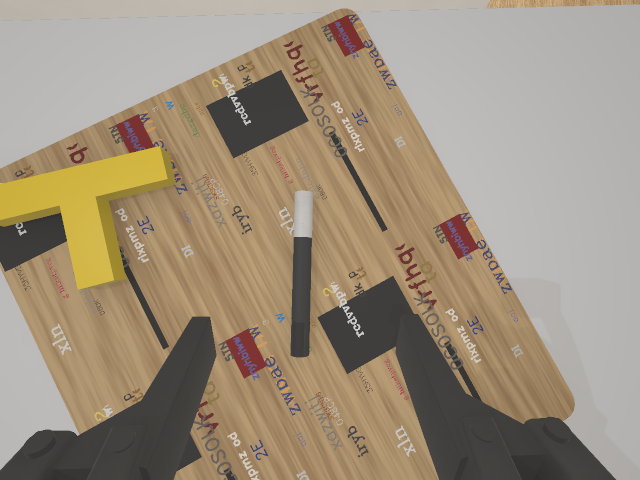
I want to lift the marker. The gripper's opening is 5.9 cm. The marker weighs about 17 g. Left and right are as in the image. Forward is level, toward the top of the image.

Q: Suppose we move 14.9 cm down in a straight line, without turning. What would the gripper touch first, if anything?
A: Nothing
